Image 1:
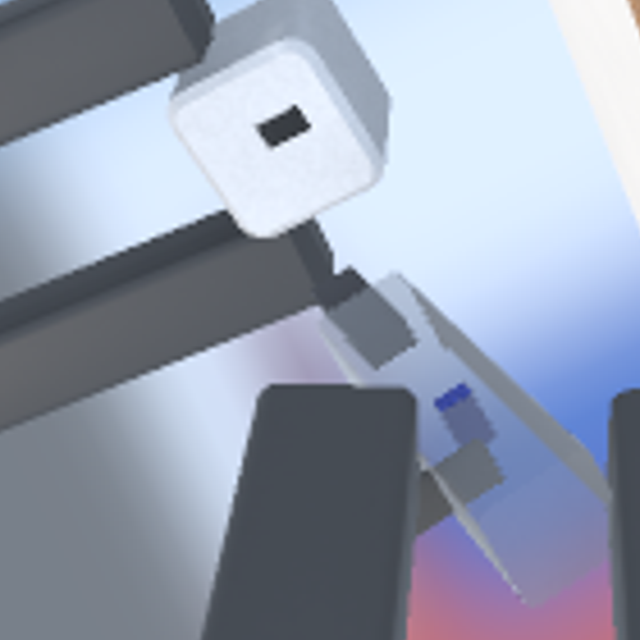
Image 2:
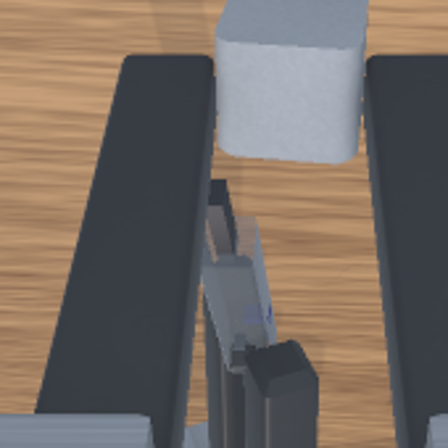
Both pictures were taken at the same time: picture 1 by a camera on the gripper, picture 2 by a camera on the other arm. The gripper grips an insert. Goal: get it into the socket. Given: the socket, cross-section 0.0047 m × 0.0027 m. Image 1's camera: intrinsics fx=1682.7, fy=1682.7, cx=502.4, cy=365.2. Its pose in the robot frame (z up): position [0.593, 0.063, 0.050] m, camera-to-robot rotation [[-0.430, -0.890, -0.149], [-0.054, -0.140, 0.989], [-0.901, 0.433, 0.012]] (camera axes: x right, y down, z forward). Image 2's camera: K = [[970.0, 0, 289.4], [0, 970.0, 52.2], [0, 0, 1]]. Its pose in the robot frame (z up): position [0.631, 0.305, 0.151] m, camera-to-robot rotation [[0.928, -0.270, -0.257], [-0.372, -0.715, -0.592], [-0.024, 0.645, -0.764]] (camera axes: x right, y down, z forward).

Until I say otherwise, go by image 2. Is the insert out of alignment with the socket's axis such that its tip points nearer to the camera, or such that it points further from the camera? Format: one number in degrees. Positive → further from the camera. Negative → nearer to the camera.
-22
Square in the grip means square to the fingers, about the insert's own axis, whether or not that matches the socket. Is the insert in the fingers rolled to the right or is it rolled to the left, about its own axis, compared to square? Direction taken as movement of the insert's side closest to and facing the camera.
left
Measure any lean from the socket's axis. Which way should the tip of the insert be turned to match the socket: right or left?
Right
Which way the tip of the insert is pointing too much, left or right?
It points too much to the left.
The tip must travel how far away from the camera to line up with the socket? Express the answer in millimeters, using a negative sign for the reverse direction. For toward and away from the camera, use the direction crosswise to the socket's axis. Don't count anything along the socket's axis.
-1.4
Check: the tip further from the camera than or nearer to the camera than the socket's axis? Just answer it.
further
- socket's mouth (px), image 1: (283, 127)
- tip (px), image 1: (336, 288)
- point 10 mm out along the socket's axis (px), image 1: (273, 175)
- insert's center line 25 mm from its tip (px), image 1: (419, 378)
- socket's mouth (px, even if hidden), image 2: (304, 123)
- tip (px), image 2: (215, 192)
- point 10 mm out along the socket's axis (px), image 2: (302, 186)
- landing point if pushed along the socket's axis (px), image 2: (212, 117)
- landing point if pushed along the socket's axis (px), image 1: (344, 226)
